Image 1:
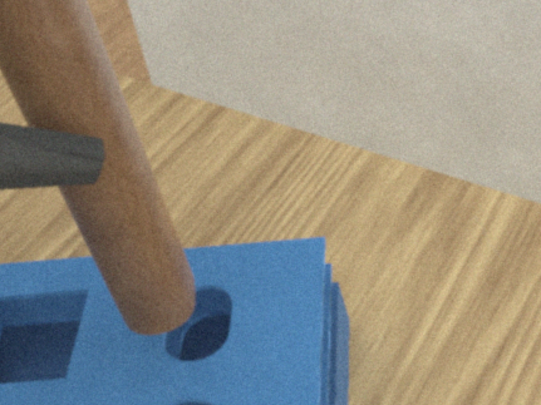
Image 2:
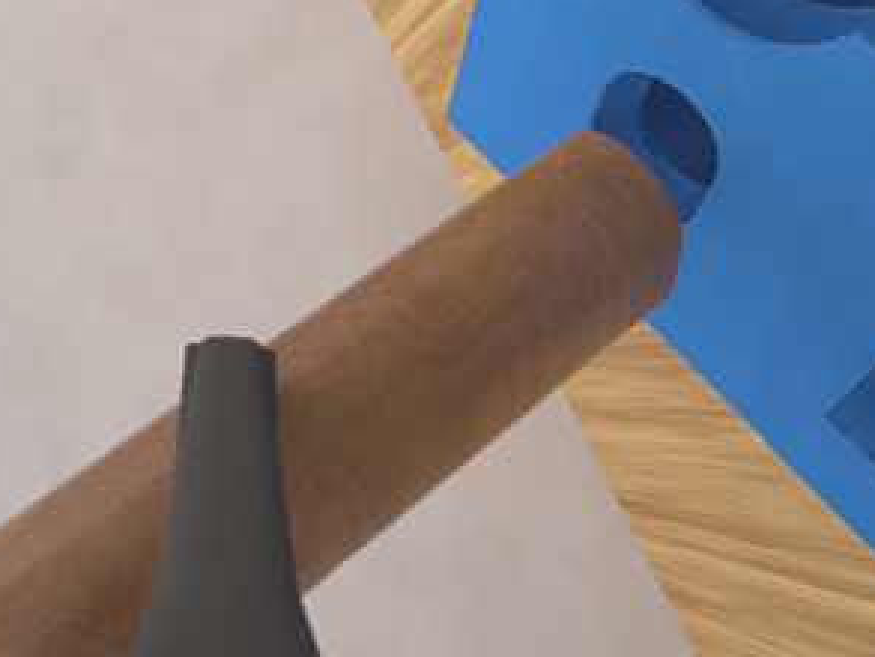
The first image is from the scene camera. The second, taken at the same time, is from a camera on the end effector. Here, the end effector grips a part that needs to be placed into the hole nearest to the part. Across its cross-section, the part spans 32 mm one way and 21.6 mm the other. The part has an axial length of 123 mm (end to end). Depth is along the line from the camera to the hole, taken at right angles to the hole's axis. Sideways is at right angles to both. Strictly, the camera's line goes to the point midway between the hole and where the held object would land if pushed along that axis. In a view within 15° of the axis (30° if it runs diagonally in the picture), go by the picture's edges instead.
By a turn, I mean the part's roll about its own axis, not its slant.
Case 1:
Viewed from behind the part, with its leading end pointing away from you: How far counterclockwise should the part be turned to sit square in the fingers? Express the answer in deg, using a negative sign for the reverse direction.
+3

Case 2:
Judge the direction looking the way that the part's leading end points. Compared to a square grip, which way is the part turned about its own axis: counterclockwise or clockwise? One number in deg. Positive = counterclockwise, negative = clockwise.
-3

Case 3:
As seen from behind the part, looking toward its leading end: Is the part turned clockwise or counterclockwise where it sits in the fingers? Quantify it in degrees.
3° clockwise
